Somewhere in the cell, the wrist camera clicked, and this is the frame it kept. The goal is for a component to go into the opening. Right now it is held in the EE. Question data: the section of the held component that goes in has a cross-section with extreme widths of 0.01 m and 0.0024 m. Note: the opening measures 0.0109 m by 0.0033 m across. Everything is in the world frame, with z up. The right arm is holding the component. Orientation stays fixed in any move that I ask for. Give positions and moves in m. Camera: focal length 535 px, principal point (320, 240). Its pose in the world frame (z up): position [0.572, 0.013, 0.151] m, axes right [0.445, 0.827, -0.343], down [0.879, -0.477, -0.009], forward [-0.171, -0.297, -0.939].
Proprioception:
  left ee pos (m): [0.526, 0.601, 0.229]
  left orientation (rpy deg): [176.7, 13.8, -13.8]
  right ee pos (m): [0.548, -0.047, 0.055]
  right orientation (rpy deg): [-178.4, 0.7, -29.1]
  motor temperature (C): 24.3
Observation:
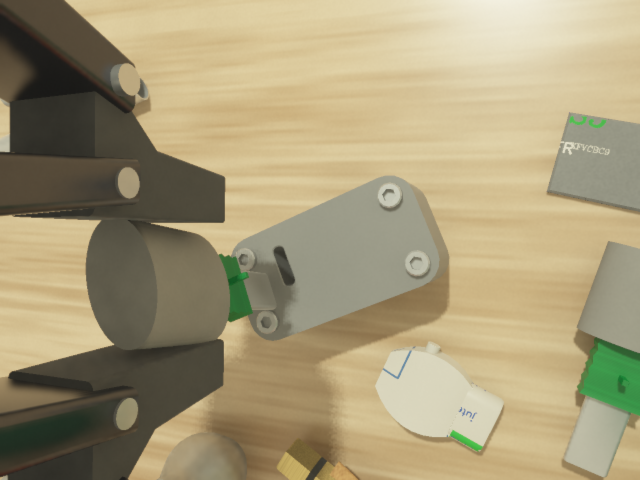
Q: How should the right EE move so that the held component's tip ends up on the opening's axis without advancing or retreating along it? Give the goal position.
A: [0.544, -0.041, 0.055]
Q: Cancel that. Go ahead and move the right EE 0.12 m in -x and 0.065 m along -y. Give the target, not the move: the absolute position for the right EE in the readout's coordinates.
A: [0.428, -0.112, 0.055]
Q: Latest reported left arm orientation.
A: [176.7, 13.8, -13.8]
